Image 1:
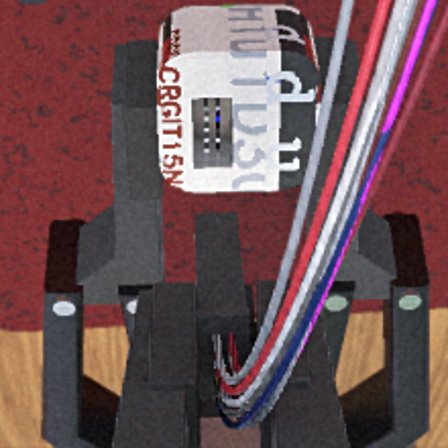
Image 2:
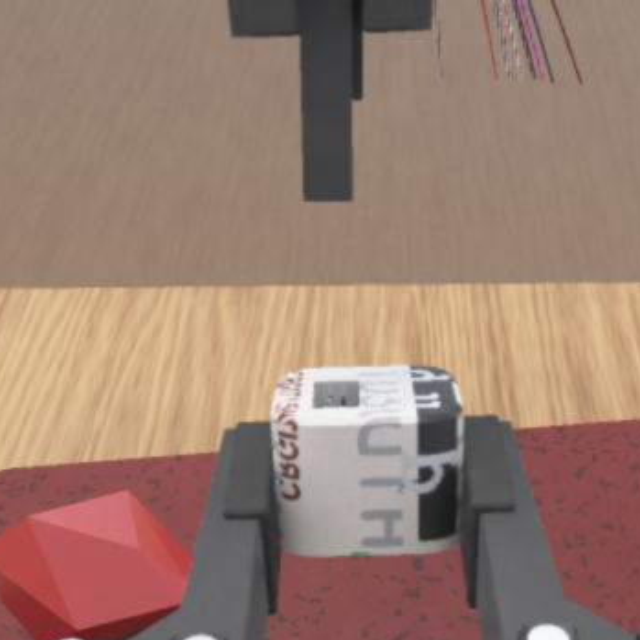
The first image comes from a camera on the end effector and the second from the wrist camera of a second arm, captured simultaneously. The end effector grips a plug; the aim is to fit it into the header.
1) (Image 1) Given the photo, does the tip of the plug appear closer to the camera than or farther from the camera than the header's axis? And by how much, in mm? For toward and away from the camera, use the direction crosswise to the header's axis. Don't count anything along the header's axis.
4 mm farther
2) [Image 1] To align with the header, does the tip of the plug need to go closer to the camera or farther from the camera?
Closer
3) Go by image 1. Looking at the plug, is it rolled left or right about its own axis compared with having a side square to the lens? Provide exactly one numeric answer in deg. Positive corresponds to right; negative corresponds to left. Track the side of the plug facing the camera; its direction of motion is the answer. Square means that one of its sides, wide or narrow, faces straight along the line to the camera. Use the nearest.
2.3
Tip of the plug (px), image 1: x=216, y=247
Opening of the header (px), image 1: x=212, y=133
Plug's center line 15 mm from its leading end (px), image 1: x=220, y=305
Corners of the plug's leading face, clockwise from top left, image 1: x=193, y=212, x=237, y=210, x=237, y=281, x=196, y=283
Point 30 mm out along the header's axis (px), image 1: x=215, y=225
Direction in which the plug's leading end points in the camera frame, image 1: [-0.04, -0.59, 0.81]
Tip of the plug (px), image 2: x=328, y=194
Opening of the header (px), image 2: x=335, y=393
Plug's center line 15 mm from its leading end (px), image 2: x=327, y=79
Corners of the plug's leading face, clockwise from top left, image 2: x=306, y=187, x=352, y=187, x=352, y=202, x=303, y=202
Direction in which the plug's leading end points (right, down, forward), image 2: [0.00, 0.93, 0.36]
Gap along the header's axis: 30 mm
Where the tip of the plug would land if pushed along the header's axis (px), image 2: x=336, y=402
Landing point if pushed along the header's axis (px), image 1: x=213, y=155
